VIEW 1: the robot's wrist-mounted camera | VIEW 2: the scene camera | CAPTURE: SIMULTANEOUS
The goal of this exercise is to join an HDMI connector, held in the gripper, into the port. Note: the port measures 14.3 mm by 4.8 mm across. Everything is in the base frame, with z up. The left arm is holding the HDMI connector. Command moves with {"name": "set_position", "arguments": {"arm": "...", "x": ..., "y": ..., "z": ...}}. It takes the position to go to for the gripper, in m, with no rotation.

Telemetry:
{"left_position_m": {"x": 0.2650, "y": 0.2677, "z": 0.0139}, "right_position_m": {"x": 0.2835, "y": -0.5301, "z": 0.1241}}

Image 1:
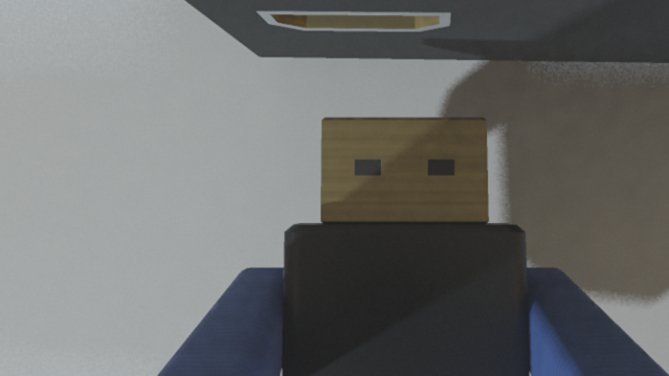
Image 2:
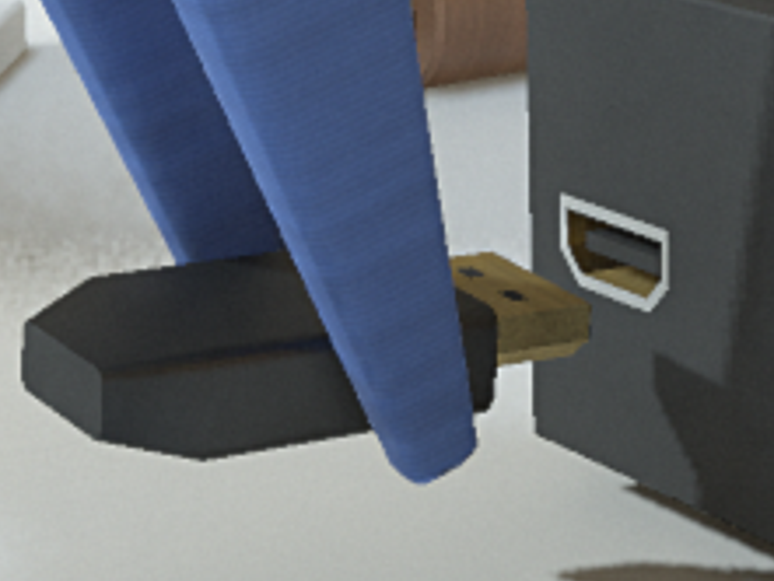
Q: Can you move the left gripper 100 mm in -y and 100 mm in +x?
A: {"name": "set_position", "arguments": {"arm": "left", "x": 0.3650, "y": 0.1677, "z": 0.0139}}
